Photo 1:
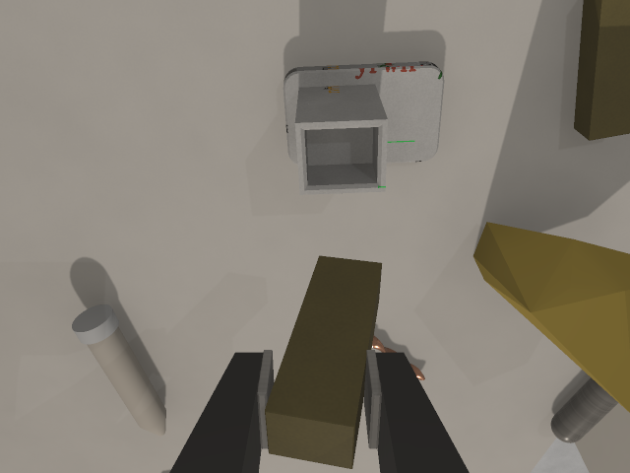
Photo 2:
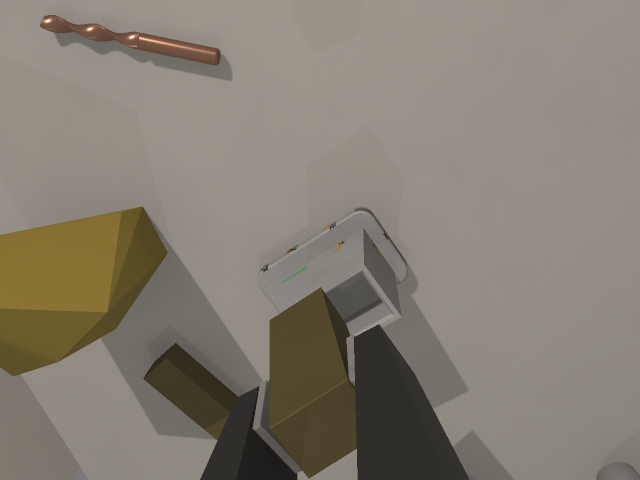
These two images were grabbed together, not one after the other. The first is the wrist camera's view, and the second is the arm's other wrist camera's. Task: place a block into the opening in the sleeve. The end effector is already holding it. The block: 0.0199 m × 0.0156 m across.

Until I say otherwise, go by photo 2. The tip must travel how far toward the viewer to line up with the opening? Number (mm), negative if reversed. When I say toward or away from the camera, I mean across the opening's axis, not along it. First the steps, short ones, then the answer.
Photo 2: tip at (308, 321), opening at (349, 310)
Photo 1: tip at (349, 278), opening at (342, 158)
Let g be the gap along the axis, d the offset away from photo 2's camera, and s the offset to the right in photo 2
s ≈ -14.8 mm
In photo 2 it looks 4.2 mm out along the axis: 0.48 g + 0.88 d + 0.06 s = 4.2
In photo 1 it looks 38.0 mm out along the axis: 0.4 g - 0.65 d - 0.64 s = 38.0
Solving: g = 42.8 mm, d = -17.6 mm
=> -17.6
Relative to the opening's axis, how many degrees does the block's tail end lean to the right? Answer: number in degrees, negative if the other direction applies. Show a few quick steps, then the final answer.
Tip at (308, 321)
50 mm back along its center line: (323, 404)
If it were straight, that would be at (288, 427)
The difference has a component of 32.5 px to the right
At about 4.25 px/mm, that's 32.5 / 4.25 = 7.6 mm
Its tail end leans asin(7.6 / 50) = 9° that way, so its tip points to the left
=> +9
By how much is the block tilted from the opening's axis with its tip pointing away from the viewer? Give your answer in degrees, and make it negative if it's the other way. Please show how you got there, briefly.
Tip at (308, 321)
50 mm back along its center line: (323, 404)
If it were straight, that would be at (288, 427)
The difference has a component of 23.4 px toward the viewer
At about 3.46 px/mm, that's 23.4 / 3.46 = 6.8 mm
Its tail end leans asin(6.8 / 50) = 8° that way, so its tip points away from the viewer
=> +8
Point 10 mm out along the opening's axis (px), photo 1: (343, 170)
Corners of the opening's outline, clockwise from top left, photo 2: (308, 305), (361, 274), (391, 315), (338, 344)
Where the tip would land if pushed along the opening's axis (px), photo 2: (318, 268)
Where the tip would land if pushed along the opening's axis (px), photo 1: (343, 212)
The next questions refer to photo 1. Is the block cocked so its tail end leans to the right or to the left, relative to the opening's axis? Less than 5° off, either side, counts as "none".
Left
